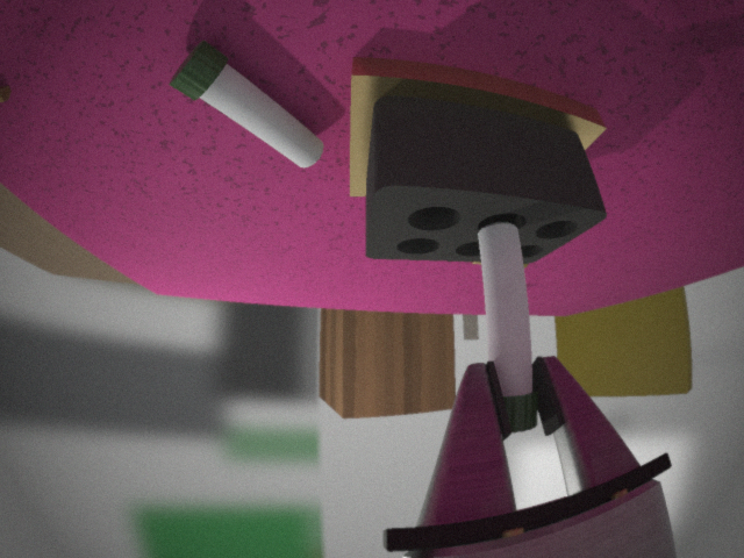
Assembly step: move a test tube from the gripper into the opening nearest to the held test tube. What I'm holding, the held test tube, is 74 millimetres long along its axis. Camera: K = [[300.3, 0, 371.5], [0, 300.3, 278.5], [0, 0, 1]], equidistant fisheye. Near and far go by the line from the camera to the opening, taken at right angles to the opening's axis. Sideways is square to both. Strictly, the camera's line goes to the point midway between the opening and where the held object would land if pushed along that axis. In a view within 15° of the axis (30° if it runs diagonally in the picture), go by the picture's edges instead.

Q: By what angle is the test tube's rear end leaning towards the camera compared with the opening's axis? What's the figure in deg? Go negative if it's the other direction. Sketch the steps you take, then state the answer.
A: If it were straight, the test tube would be seen about 67° from end-on
It's seen about 68° from end-on
Its rear end leans 68 - 67 = 1° farther from the camera, so its tip points closer to the camera
Answer: -1
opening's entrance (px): [501, 224]
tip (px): [497, 230]
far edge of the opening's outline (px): [503, 233]
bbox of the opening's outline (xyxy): [477, 213, 525, 234]
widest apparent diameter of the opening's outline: 49 px
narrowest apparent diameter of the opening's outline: 20 px
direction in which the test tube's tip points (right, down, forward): [0.00, -0.97, 0.26]
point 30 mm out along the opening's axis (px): [511, 300]
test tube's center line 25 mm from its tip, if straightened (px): [505, 293]
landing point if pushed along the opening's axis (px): [496, 225]
